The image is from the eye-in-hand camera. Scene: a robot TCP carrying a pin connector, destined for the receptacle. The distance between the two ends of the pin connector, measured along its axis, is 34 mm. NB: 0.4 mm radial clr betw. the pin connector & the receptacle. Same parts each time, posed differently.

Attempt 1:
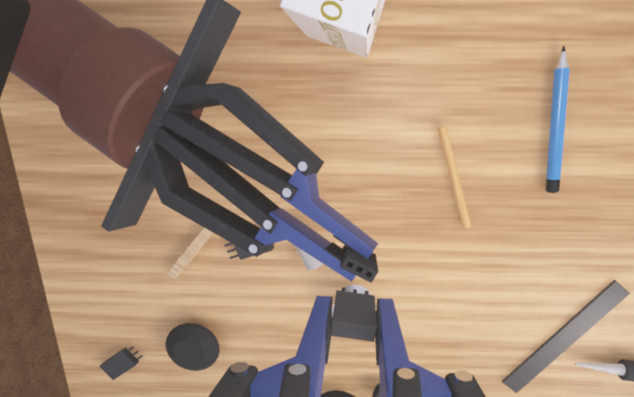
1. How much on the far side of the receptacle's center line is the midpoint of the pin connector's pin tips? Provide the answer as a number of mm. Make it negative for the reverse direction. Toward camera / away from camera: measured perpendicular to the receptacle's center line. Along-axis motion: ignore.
4.2
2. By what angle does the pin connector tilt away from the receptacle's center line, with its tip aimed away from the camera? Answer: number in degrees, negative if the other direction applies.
1
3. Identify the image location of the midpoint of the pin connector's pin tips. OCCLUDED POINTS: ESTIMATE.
[354, 290]
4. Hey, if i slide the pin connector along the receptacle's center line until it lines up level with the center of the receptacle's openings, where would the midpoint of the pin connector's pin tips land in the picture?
[354, 278]
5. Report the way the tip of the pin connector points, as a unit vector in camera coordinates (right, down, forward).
[0.01, -0.30, 0.96]

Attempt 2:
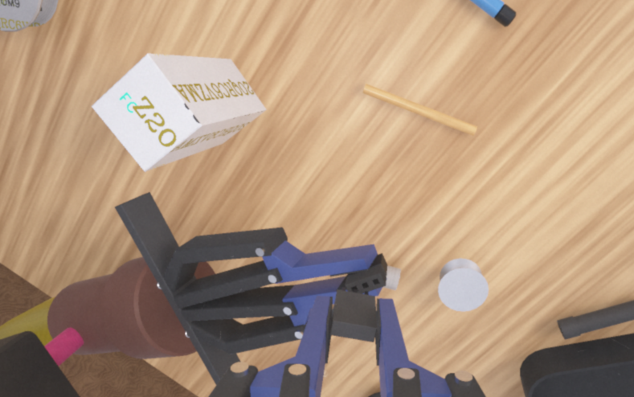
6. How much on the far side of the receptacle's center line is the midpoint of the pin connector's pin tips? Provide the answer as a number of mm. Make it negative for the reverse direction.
2.7
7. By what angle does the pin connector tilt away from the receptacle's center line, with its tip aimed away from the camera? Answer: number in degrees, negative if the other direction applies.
3
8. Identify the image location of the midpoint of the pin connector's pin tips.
[355, 290]
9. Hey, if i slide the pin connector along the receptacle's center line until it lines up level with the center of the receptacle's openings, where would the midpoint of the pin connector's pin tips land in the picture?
[355, 289]
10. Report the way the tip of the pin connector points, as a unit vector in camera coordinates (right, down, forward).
[0.01, -0.30, 0.96]

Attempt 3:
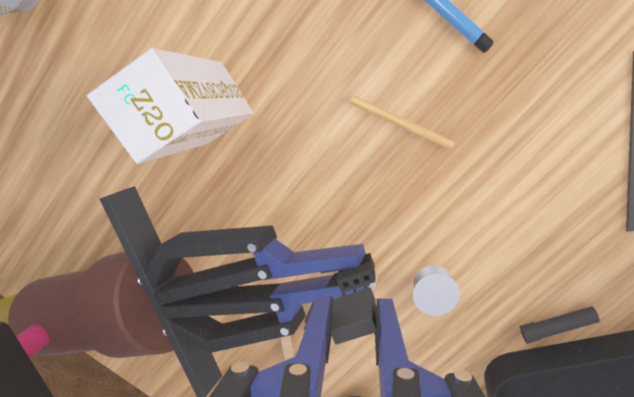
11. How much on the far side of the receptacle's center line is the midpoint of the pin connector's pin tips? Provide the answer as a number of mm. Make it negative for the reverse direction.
-0.1
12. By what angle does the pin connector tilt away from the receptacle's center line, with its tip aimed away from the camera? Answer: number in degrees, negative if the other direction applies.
0
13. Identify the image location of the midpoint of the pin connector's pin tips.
[355, 290]
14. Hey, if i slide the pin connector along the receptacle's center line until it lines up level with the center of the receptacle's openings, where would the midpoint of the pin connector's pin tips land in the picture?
[355, 281]
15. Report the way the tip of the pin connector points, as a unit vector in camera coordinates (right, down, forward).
[0.01, -0.30, 0.96]

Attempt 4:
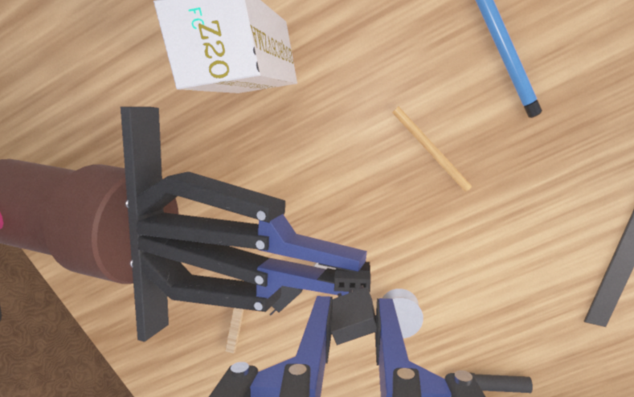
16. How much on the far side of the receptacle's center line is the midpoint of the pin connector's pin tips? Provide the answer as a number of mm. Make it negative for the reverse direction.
-2.0
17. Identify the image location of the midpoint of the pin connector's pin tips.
[350, 290]
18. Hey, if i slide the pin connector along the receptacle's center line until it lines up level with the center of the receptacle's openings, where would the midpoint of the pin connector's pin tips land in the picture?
[351, 281]
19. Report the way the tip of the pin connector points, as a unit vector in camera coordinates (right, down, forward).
[-0.07, -0.30, 0.95]

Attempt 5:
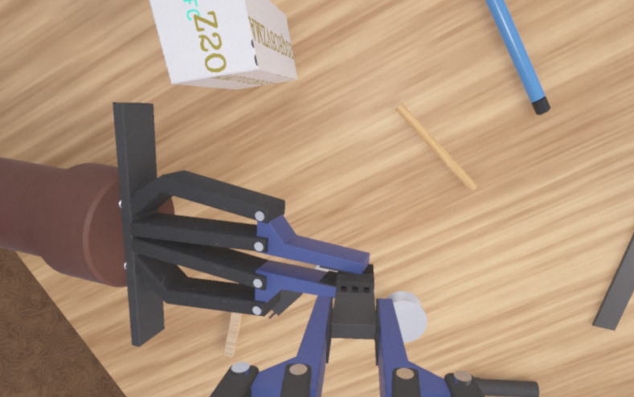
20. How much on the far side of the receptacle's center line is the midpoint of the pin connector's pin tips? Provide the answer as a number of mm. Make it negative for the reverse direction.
0.0
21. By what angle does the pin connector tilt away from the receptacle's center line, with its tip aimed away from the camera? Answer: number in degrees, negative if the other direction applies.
0
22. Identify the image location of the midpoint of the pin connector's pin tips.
[355, 290]
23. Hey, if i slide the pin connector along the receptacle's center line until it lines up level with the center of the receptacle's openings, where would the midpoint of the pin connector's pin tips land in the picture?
[355, 289]
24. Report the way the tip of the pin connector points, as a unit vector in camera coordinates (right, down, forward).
[0.01, -0.30, 0.96]

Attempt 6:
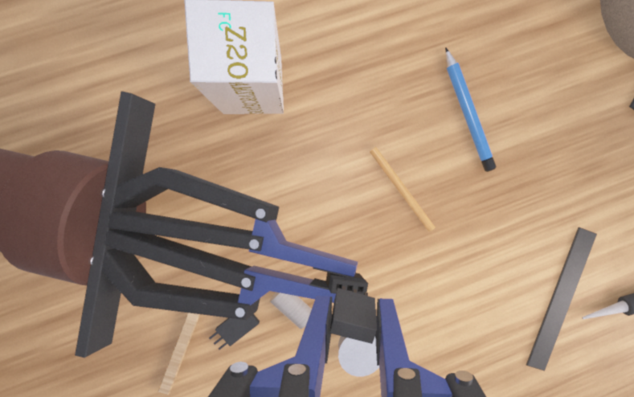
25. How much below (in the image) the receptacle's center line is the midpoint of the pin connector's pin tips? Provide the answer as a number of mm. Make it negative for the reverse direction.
-1.4
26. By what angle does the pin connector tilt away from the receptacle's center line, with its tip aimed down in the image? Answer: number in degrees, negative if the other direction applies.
-11
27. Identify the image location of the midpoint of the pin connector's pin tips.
[354, 290]
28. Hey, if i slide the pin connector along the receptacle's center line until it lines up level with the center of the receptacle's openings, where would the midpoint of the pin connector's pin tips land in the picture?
[350, 285]
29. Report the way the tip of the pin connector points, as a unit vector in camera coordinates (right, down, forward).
[0.01, -0.30, 0.96]

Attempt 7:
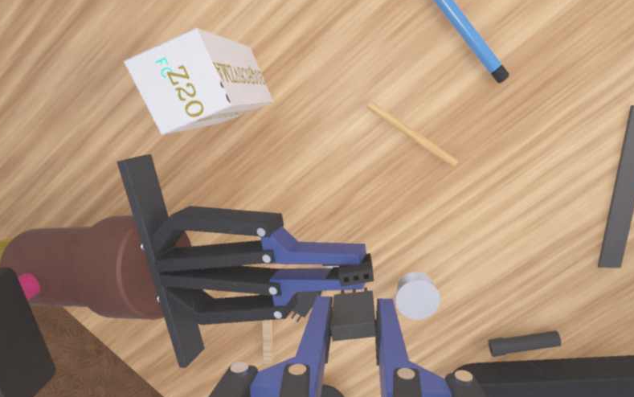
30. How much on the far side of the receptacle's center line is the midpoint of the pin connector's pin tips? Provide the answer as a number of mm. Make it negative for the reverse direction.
-4.9
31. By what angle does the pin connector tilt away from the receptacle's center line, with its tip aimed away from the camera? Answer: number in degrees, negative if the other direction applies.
0
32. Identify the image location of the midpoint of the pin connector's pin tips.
[354, 290]
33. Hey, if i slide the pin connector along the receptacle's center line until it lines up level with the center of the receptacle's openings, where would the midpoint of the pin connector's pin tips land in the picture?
[354, 269]
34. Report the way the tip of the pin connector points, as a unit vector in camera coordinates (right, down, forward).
[-0.01, -0.31, 0.95]
